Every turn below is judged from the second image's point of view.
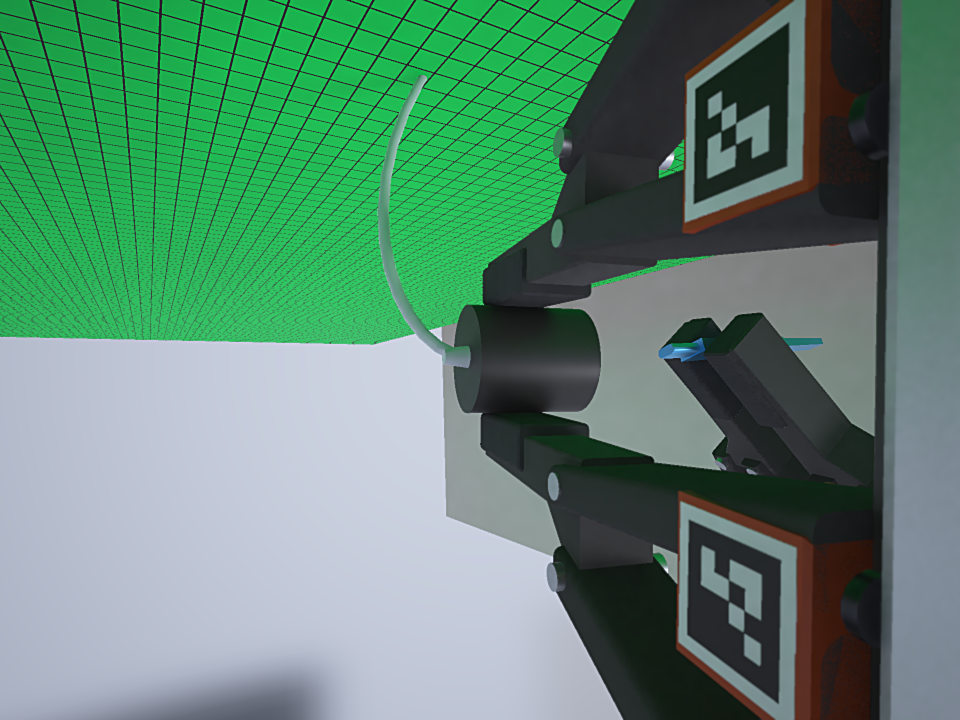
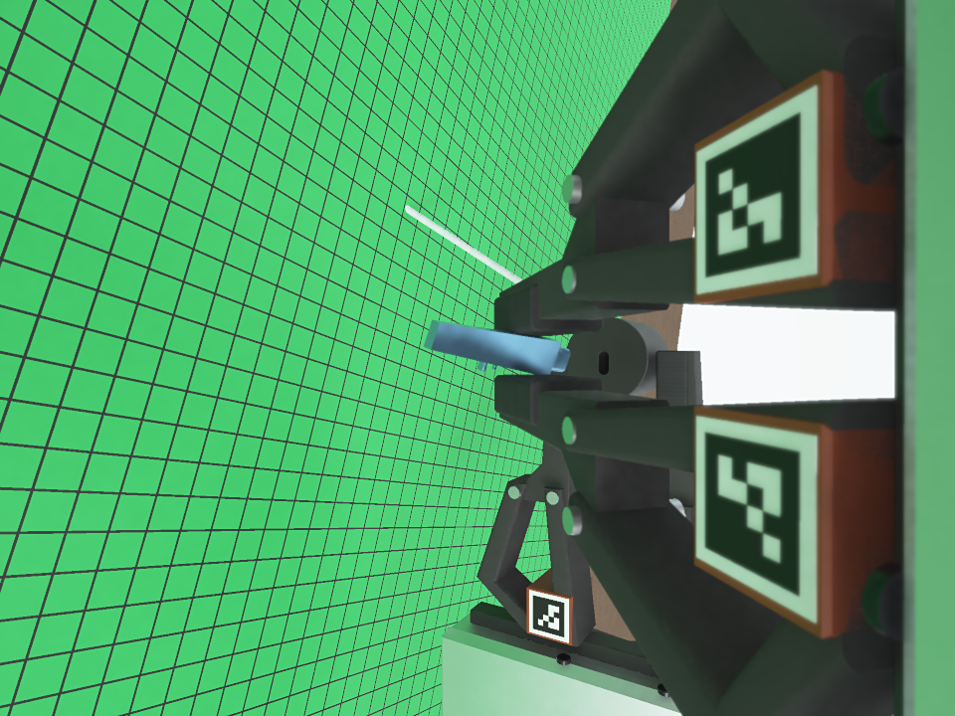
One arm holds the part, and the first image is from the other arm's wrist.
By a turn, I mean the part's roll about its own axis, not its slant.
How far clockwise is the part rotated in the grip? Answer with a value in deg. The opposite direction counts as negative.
+19.0
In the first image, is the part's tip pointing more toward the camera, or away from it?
Toward
